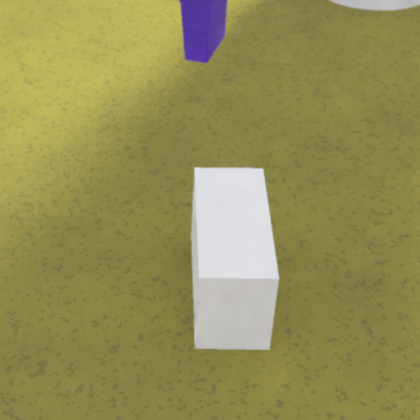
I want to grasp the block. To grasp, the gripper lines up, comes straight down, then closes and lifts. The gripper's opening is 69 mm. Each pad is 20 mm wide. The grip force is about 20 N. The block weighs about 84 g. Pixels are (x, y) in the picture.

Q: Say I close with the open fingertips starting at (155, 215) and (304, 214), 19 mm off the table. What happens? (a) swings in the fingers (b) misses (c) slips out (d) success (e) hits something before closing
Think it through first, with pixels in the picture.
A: Way in: clear.
The fingers overlap it by 21 mm from their tips.
Width at the pads: 31 mm
Once gripped, the pads press on it head-on.
Weight: about 84 g
Center of mass: (230, 254), 32 mm horizontally from the middle of where it's gripped
The pads can hold that.
Answer: d
